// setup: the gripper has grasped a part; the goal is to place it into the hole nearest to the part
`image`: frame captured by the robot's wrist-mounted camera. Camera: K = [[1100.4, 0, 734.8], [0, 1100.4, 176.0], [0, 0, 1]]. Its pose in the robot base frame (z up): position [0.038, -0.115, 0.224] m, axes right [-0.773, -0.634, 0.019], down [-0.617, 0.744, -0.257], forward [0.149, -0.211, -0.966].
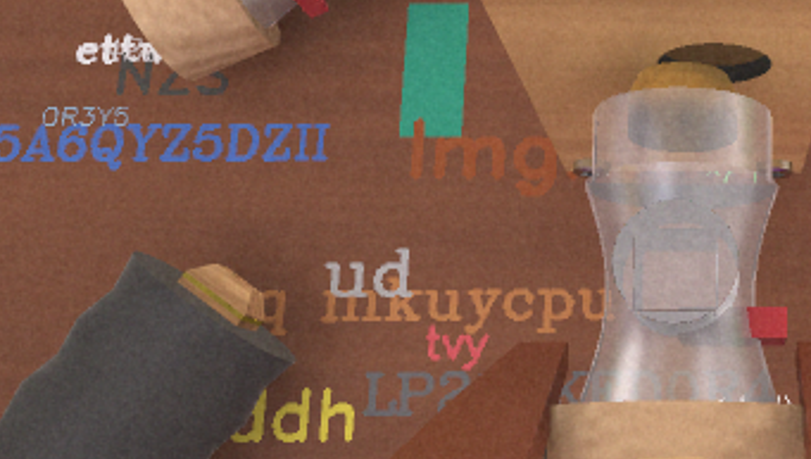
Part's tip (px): [683, 77]
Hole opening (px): [714, 64]
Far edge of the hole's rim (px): [713, 83]
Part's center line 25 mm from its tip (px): [681, 250]
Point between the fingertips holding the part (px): [682, 353]
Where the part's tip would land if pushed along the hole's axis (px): [683, 67]
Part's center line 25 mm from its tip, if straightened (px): [681, 250]

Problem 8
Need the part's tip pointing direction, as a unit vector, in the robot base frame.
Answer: [0.63, -0.77, 0.00]

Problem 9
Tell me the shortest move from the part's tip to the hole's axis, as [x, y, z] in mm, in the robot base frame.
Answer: [-3.4, -2.8, 1.4]

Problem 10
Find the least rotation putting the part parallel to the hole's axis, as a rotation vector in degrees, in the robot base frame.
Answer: [0, 0, 0]

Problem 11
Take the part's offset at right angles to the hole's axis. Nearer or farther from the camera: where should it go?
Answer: nearer
